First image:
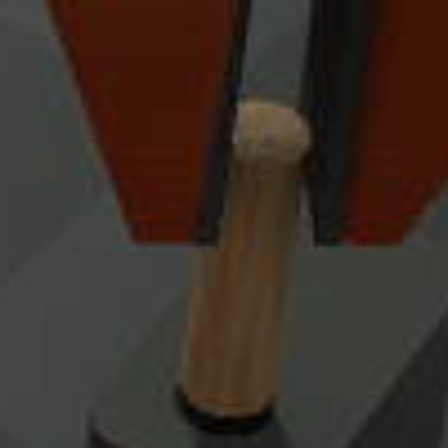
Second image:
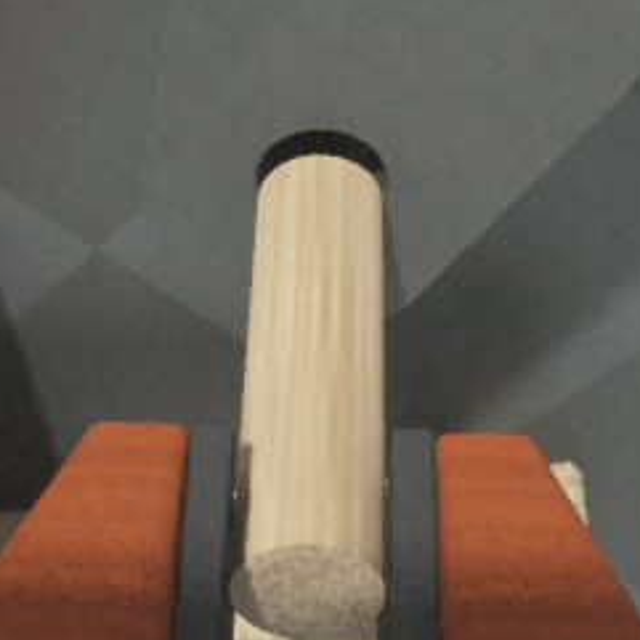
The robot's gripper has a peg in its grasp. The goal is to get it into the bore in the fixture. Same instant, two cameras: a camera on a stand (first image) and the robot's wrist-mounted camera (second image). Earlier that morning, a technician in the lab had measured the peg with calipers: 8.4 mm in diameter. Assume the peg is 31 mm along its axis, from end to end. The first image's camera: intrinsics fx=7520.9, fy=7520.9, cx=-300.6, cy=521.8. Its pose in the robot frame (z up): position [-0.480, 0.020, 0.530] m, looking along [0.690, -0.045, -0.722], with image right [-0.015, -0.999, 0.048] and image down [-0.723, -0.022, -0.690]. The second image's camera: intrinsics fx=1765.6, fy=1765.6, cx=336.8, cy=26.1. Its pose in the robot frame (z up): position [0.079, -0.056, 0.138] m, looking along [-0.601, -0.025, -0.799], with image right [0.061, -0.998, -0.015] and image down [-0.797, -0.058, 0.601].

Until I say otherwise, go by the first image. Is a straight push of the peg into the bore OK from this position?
Yes. It's lined up and straight, so guide it straight in.
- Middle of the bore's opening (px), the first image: (226, 400)
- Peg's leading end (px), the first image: (228, 384)
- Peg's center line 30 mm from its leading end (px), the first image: (261, 142)
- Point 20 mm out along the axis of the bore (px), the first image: (248, 242)
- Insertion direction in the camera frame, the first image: [-0.05, 0.69, 0.72]
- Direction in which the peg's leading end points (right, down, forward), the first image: [-0.05, 0.69, 0.72]
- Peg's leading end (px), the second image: (320, 202)
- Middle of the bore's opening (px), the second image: (321, 181)
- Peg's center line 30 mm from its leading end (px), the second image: (307, 577)
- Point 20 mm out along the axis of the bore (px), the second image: (314, 406)
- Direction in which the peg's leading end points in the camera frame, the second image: [0.02, -0.60, 0.80]
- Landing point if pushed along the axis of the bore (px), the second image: (321, 181)
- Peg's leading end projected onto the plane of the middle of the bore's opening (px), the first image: (225, 400)
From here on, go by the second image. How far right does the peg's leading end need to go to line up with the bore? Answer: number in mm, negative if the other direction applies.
0.0
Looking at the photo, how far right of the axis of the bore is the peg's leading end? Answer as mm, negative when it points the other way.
0.0
